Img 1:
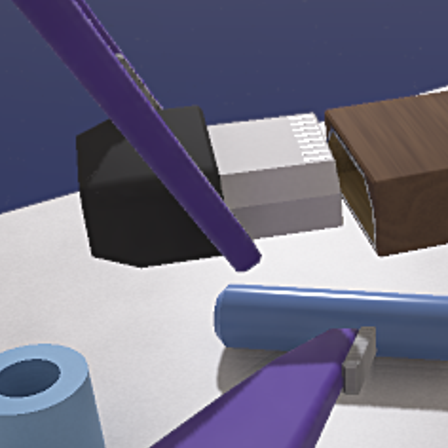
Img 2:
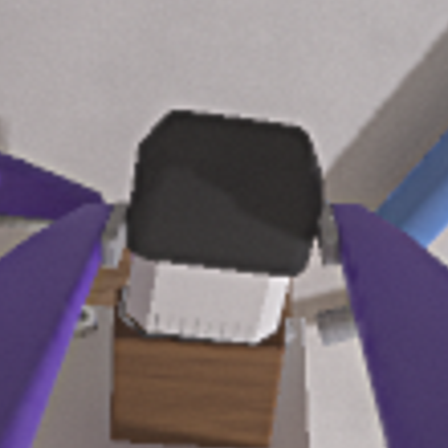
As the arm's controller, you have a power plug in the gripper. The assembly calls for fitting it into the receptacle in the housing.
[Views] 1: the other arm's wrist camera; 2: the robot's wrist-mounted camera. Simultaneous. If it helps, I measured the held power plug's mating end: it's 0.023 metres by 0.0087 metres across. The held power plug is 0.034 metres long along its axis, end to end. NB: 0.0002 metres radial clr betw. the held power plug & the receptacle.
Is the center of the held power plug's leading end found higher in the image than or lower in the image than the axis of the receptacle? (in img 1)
higher
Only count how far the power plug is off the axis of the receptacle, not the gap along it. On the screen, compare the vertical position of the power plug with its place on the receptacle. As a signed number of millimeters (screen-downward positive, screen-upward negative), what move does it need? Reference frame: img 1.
+3.3 mm
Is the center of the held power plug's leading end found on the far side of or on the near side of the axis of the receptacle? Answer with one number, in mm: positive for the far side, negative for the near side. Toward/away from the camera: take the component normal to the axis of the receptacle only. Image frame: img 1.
-1.5
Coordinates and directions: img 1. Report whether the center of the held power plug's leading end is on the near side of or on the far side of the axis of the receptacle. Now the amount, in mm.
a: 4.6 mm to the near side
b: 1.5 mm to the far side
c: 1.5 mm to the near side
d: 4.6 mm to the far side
c
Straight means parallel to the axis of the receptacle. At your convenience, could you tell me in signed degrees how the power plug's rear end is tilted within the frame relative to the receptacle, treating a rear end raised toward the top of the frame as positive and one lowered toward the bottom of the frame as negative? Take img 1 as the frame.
+2°
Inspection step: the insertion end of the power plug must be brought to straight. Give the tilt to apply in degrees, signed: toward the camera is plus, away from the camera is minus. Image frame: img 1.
-4°
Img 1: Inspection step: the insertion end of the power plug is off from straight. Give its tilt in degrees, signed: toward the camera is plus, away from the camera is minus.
4°
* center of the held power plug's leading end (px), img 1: [326, 162]
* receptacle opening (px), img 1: [349, 181]
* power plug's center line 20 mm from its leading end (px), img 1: [186, 181]
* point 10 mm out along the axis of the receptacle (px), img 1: [283, 193]
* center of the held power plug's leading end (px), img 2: [201, 317]
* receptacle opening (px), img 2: [199, 316]
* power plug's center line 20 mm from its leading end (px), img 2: [221, 218]
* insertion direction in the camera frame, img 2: [-0.08, 0.79, 0.61]
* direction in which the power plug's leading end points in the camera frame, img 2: [-0.16, 0.78, 0.60]
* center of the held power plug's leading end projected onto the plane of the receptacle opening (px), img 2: [200, 332]
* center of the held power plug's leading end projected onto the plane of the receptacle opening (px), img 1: [348, 159]
